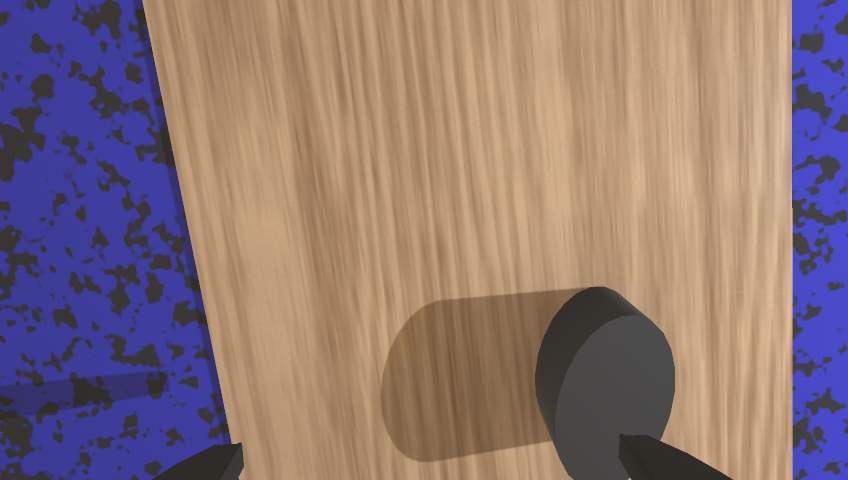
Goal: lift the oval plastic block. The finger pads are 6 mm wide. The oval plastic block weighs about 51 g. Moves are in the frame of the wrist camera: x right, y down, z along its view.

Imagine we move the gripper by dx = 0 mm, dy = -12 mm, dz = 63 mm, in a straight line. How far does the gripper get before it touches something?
About 42 mm

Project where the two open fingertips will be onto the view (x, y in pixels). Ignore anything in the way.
(299, 352) and (557, 347)

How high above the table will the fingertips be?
10 mm

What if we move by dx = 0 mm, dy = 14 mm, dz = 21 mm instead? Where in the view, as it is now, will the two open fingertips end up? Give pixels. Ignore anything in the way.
(267, 477) and (593, 469)

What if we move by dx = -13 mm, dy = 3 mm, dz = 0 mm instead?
(189, 467) and (564, 459)

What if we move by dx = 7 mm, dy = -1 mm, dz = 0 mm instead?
(273, 448) and (649, 439)

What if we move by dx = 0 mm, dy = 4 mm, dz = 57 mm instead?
(296, 402) and (561, 396)

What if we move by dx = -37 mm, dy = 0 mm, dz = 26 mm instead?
(142, 420) and (459, 413)

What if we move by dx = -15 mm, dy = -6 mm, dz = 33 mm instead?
(228, 394) and (532, 388)

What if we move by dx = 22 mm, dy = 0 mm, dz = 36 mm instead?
(352, 410) and (650, 403)
